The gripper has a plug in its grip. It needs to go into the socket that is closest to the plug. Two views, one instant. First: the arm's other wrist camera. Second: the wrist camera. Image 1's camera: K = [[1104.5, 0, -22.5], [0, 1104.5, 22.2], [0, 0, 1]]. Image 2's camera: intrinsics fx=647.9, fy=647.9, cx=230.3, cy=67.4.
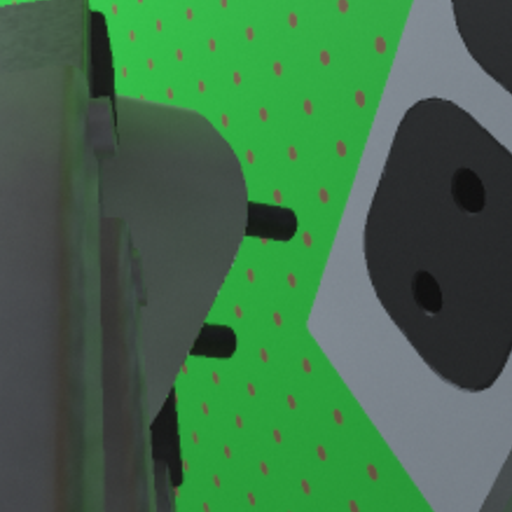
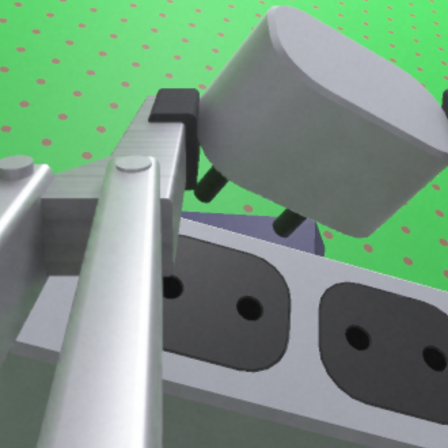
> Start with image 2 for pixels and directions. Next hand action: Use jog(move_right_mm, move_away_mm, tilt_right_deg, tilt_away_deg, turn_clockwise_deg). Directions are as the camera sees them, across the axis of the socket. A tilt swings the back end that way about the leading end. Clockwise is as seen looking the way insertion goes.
jog(0.9, 0.5, -16, -8, 7)
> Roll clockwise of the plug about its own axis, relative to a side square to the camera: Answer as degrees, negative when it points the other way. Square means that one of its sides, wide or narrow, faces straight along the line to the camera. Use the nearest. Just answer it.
-32
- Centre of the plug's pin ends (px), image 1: (258, 285)
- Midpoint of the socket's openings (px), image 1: (446, 244)
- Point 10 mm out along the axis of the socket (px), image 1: (384, 255)
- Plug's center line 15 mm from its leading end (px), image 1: (161, 271)
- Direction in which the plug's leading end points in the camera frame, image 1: [0.91, 0.20, 0.36]
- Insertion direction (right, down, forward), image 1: [0.96, -0.10, 0.28]
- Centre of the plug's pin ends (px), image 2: (241, 213)
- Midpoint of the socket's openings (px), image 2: (210, 297)
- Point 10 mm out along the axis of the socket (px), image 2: (221, 270)
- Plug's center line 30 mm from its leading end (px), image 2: (333, 114)
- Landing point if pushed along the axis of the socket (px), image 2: (205, 297)
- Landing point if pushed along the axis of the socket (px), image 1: (445, 250)
